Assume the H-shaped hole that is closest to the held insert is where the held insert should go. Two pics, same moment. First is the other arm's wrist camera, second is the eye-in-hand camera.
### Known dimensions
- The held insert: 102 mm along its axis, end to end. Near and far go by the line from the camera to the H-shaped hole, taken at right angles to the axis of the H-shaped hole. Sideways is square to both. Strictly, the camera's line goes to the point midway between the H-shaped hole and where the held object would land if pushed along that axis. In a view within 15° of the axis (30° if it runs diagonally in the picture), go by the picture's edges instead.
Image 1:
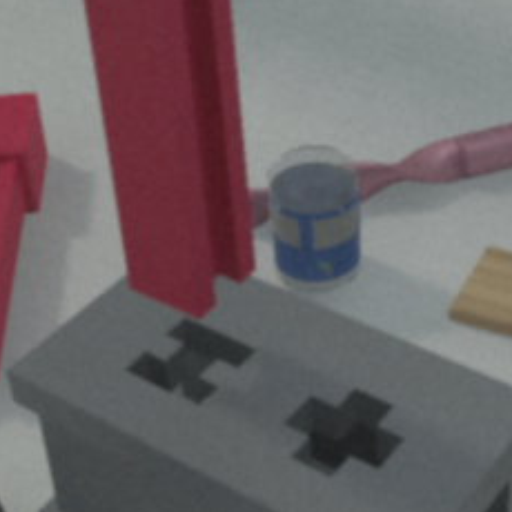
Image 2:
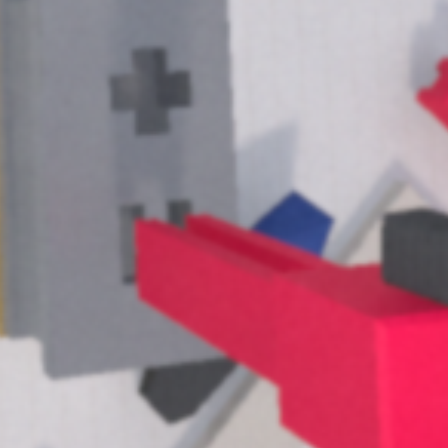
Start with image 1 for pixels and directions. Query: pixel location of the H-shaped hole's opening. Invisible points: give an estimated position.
[191, 359]
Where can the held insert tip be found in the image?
[193, 283]
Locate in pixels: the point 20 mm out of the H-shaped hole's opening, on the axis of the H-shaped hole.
[180, 270]
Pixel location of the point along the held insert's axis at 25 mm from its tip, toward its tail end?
[178, 162]
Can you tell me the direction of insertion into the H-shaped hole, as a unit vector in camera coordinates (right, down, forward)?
[0.04, 0.84, 0.54]
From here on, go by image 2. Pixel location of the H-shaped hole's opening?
[157, 241]
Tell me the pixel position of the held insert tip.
[170, 254]
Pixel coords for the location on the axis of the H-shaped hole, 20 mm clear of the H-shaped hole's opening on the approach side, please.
[192, 257]
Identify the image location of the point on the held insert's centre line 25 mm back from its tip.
[219, 278]
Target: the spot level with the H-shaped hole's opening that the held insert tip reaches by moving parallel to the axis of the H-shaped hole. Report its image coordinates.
[145, 242]
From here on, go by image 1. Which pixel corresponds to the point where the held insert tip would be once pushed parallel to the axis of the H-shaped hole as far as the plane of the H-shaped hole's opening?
[201, 350]
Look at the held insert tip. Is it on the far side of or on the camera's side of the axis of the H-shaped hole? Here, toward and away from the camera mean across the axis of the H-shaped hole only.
far side
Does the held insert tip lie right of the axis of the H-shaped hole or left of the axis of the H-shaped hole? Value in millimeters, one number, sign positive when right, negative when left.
2
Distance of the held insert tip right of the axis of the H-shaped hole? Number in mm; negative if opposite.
2
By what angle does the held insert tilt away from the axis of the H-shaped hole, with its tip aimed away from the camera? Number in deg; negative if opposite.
0
